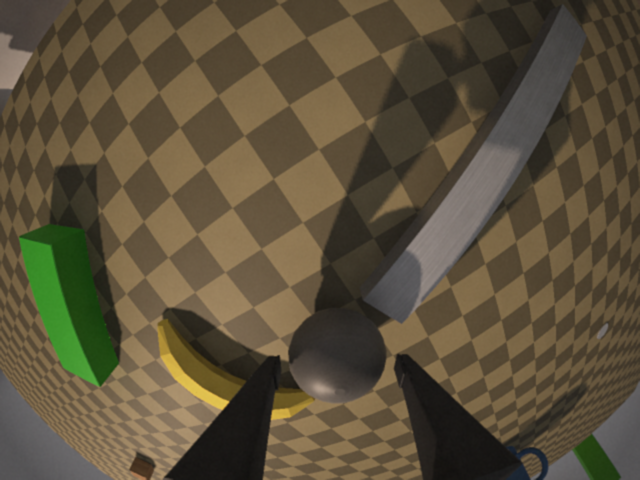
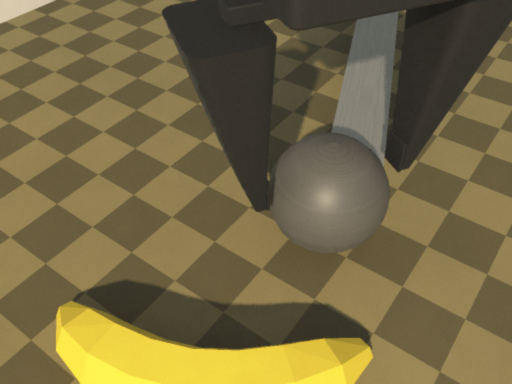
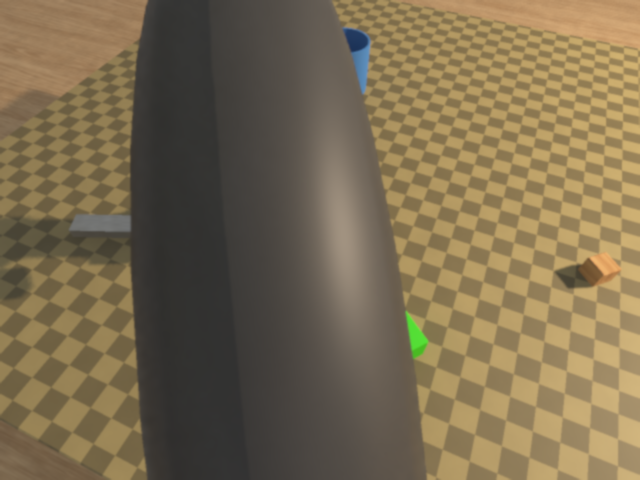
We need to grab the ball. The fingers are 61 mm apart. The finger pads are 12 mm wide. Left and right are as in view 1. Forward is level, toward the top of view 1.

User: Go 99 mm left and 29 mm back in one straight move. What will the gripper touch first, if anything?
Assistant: The ball
